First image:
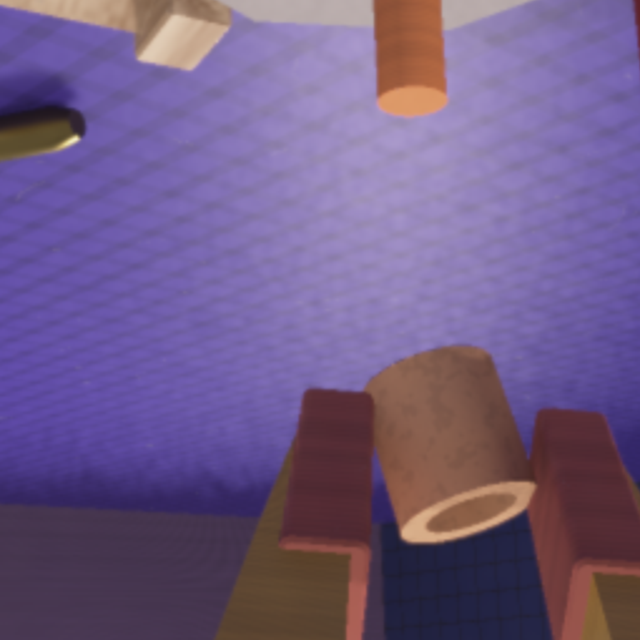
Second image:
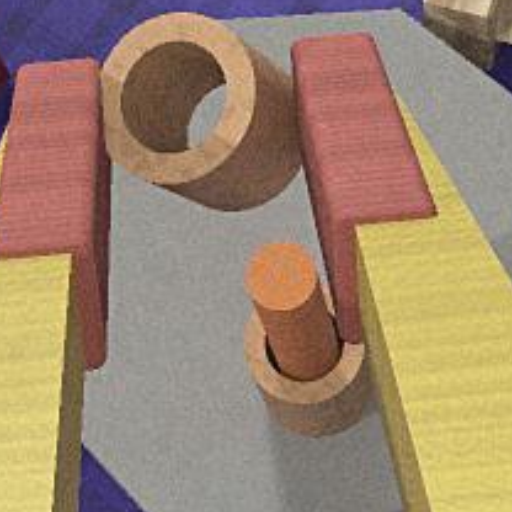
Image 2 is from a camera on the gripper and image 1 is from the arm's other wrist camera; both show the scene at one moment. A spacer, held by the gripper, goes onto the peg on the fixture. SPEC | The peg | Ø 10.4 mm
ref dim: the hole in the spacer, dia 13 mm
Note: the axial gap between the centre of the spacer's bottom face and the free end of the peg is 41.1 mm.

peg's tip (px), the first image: [412, 101]
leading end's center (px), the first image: [426, 378]
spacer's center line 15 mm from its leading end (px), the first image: [458, 475]
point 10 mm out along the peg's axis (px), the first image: [415, 164]
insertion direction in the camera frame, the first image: [-0.06, -0.96, 0.29]
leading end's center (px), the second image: [236, 132]
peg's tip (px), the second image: [281, 275]
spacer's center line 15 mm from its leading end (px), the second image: [191, 107]
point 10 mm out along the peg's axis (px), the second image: [272, 250]
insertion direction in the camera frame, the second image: [0.16, 0.55, 0.82]
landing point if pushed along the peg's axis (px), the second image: [277, 253]
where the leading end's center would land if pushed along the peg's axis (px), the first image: [412, 111]
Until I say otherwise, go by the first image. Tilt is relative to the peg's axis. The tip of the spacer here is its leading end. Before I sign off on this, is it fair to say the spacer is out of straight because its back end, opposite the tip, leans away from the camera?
No
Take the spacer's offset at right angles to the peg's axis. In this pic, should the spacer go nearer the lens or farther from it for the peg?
Nearer
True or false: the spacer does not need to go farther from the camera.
True
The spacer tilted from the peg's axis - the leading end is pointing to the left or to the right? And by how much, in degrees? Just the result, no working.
left, 14°
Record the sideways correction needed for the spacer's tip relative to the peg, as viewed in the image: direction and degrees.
Right, 14°
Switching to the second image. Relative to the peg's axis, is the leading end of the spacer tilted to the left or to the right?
right
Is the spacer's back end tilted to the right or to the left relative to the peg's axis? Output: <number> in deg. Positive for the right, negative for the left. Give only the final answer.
-15
